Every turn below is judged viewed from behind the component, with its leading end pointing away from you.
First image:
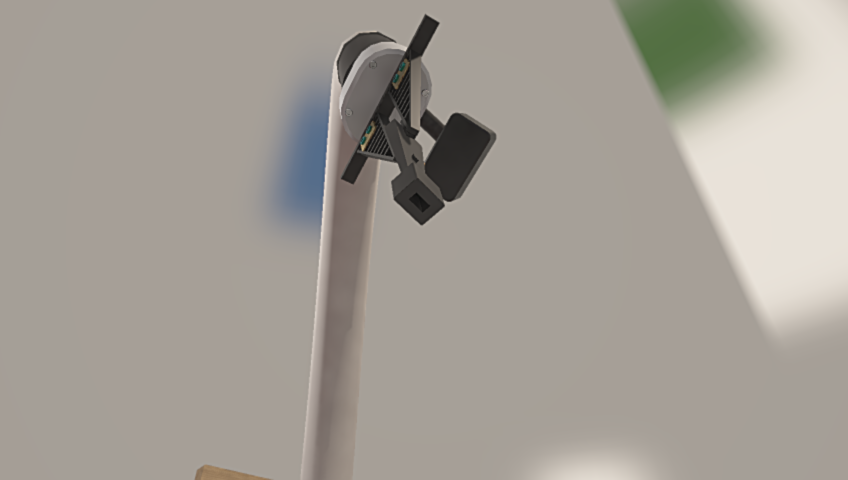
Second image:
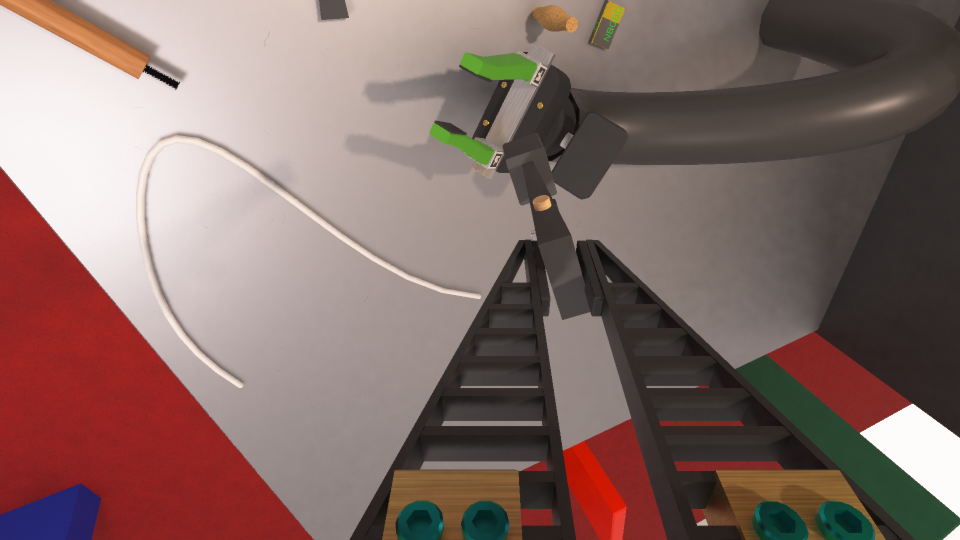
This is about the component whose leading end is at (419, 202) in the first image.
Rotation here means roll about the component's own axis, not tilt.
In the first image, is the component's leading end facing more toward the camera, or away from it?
Toward
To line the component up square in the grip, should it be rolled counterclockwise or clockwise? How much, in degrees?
Clockwise, 18 degrees
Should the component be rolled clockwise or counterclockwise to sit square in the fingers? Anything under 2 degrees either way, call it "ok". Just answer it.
Clockwise
